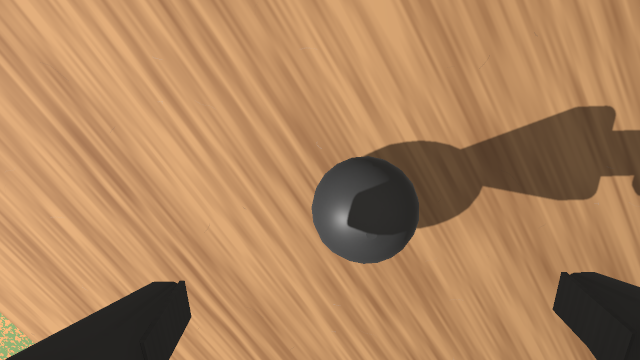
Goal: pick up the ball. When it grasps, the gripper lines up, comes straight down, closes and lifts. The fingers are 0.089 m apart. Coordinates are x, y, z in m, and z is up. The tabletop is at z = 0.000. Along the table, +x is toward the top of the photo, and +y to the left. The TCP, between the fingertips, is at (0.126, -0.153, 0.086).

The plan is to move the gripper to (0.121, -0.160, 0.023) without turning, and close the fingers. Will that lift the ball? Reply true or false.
true

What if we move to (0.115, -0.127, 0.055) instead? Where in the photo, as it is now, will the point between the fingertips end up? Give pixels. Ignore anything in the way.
(279, 260)

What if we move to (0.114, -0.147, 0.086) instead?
(344, 333)
